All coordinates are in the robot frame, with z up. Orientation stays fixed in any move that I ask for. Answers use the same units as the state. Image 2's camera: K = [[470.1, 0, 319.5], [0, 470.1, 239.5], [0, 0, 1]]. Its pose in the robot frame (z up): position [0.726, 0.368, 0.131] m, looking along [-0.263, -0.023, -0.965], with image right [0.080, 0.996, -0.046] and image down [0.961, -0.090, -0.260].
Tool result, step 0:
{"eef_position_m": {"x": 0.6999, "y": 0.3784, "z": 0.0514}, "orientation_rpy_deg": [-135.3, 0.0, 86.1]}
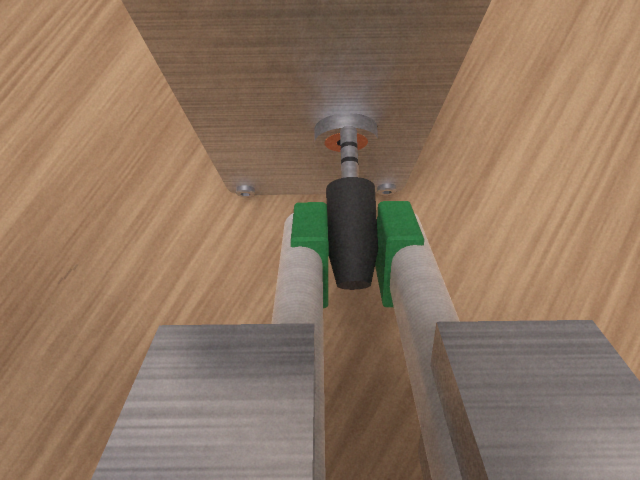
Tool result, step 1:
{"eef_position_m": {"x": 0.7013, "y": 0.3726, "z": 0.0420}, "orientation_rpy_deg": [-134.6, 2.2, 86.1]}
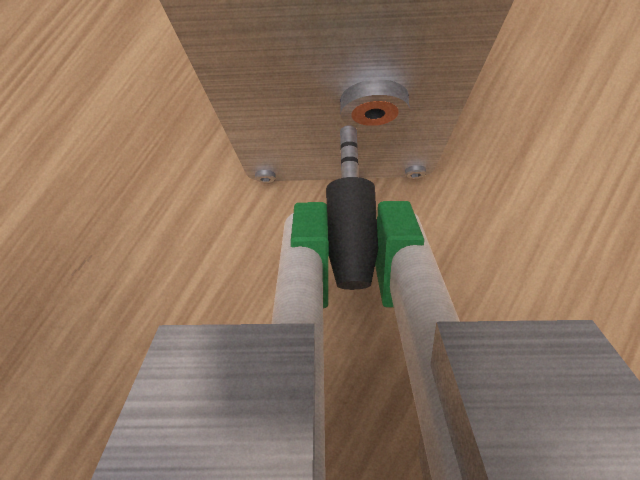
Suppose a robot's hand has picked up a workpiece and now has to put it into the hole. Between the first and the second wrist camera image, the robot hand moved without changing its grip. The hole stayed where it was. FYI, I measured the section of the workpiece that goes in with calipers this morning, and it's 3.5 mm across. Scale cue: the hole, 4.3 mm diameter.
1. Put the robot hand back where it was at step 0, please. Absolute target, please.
{"x": 0.6999, "y": 0.3784, "z": 0.0514}
